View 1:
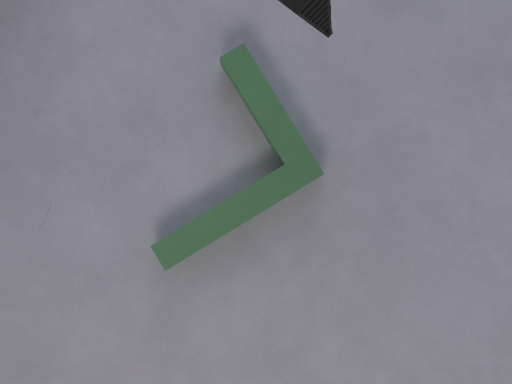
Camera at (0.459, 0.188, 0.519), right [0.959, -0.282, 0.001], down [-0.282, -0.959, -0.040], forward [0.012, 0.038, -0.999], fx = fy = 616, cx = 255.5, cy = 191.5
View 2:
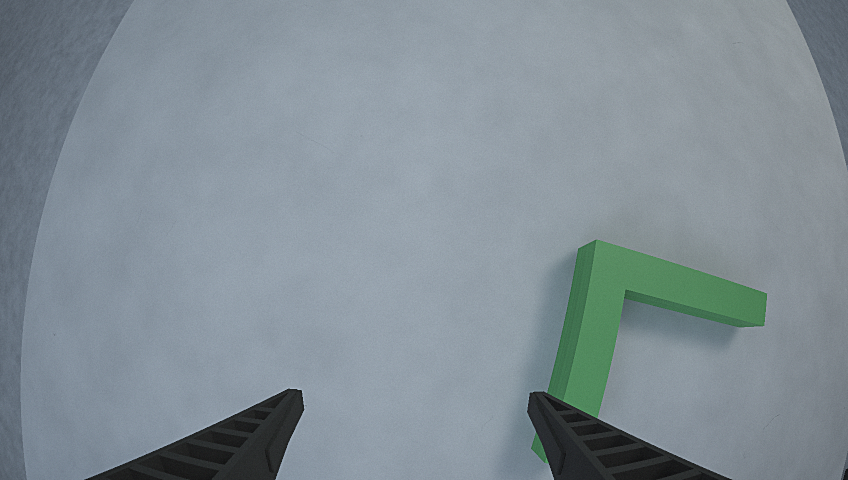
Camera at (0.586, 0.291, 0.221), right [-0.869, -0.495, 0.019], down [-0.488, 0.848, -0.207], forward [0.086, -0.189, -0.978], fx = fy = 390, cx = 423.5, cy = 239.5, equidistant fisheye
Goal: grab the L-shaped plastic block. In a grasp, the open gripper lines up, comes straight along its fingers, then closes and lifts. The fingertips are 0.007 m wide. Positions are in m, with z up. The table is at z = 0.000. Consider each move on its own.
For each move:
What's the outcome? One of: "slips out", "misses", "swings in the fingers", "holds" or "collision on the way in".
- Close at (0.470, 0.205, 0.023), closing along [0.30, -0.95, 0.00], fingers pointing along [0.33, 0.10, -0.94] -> holds
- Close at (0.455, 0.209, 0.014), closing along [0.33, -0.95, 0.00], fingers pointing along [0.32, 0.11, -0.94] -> holds
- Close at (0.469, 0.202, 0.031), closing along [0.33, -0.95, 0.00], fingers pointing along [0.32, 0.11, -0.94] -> misses
